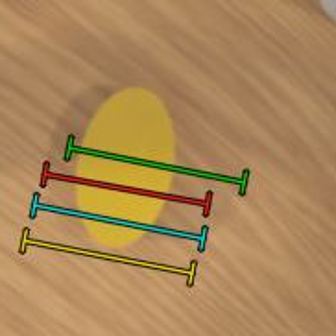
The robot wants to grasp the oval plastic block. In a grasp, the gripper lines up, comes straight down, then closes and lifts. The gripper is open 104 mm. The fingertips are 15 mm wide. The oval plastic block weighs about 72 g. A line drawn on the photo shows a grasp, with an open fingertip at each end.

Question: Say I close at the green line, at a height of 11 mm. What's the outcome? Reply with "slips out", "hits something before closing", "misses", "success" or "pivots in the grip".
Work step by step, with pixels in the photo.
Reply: Open fingertips: (69, 147) and (244, 182)
Way in: clear.
The fingers overlap it by 10 mm from their tips.
Width at the pads: 52 mm
Once gripped, the pads press on it head-on.
Weight: about 72 g
Center of mass: (125, 167), 6 mm horizontally from the middle of where it's gripped
The pads can hold that.
Answer: success
